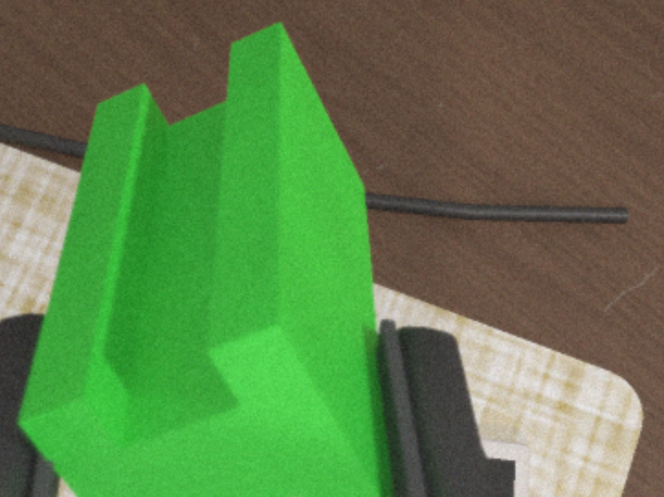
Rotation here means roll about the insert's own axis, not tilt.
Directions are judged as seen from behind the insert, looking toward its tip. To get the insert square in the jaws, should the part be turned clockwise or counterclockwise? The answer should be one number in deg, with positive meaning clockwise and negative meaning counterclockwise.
29.5
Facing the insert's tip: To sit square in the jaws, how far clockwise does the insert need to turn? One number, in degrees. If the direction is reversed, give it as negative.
-29.5
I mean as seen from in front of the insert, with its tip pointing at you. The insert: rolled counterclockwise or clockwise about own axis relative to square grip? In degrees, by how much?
Clockwise, 29.5°
